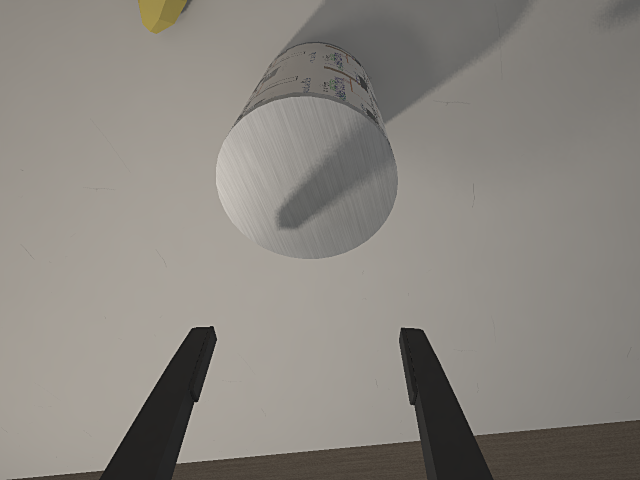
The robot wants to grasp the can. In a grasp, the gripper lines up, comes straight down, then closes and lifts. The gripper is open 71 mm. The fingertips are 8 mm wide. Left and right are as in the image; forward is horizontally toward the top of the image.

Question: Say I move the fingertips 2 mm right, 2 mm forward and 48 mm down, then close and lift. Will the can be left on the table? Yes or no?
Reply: Yes

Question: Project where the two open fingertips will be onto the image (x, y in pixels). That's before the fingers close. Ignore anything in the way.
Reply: (244, 251) and (390, 251)

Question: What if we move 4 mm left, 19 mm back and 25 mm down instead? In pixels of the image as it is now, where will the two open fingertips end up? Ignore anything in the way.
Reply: (227, 316) and (378, 317)

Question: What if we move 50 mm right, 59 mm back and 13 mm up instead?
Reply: (340, 441) and (499, 444)

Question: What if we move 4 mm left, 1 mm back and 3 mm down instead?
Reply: (208, 327) and (388, 328)

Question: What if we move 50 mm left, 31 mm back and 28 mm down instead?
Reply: (141, 326) and (282, 327)

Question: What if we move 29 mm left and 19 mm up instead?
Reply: (118, 374) and (322, 377)

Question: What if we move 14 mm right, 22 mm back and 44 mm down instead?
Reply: (270, 291) and (409, 292)

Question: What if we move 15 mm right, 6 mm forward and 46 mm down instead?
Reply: (268, 248) and (419, 248)

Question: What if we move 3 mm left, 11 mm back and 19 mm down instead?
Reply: (223, 314) and (382, 315)
